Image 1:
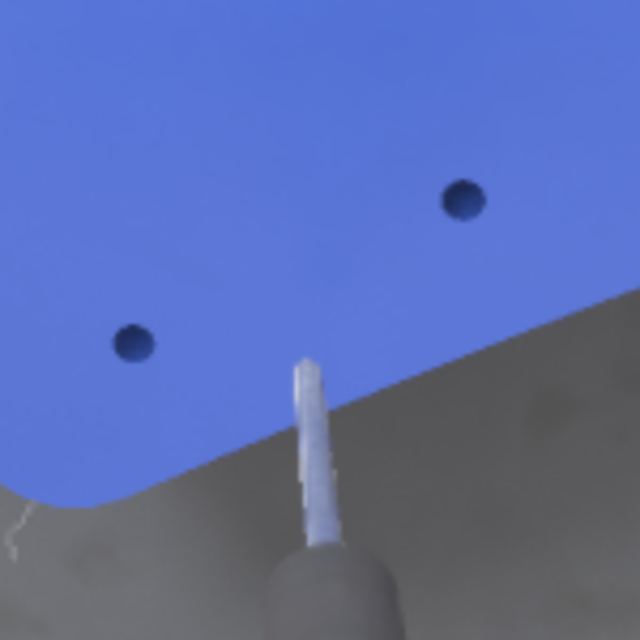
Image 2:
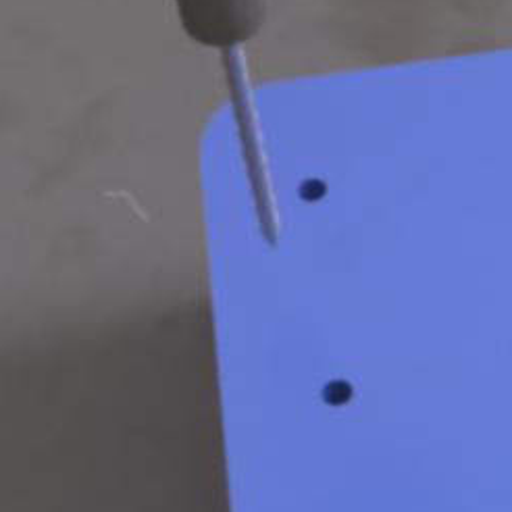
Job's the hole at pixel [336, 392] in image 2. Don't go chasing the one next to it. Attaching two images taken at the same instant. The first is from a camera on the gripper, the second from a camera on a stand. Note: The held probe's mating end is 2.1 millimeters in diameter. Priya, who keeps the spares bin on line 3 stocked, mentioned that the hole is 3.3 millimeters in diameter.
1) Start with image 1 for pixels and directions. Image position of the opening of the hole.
(463, 200)
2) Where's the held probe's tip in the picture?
(306, 359)
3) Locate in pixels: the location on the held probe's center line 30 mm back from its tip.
(324, 543)
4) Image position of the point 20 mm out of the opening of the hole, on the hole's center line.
(470, 304)
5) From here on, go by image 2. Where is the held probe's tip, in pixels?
(273, 246)
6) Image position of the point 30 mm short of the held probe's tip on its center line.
(234, 64)
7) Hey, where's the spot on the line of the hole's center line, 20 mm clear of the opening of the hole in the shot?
(309, 268)
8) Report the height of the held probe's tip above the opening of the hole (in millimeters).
7 mm
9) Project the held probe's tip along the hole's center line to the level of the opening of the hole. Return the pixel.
(283, 289)
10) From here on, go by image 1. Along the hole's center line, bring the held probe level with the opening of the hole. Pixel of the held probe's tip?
(311, 321)
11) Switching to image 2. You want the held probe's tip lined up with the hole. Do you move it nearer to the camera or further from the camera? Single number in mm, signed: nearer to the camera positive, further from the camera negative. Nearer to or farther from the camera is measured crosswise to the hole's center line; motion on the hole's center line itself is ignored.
15
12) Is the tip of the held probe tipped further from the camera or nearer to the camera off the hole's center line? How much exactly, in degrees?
further, 6.3°
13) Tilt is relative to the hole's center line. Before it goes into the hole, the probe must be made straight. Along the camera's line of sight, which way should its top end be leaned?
Away from the camera
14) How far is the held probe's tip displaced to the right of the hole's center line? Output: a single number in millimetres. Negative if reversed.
-3
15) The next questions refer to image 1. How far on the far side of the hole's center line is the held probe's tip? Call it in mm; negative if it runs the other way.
10
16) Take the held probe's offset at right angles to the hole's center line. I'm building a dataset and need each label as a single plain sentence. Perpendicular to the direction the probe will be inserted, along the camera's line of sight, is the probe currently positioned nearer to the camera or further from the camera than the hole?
It is positioned further from the camera.
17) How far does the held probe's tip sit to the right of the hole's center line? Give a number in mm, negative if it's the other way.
-11
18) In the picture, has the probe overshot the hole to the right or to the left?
It has overshot to the left.
